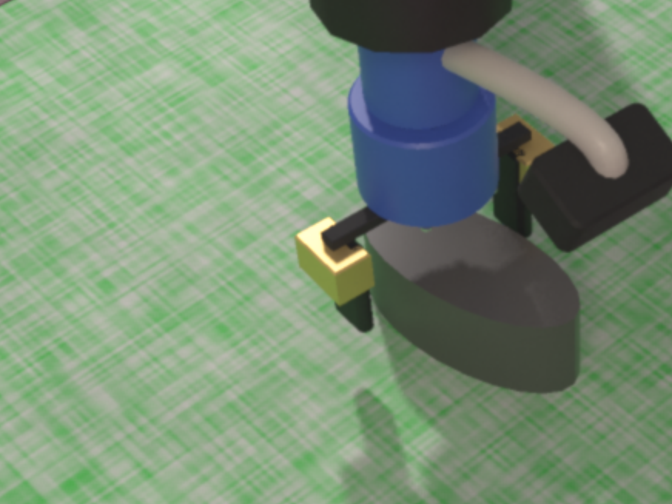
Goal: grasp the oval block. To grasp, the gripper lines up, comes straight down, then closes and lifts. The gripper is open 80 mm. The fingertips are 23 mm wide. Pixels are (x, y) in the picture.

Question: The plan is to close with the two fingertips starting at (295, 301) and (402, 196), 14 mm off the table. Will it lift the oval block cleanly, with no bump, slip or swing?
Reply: No.
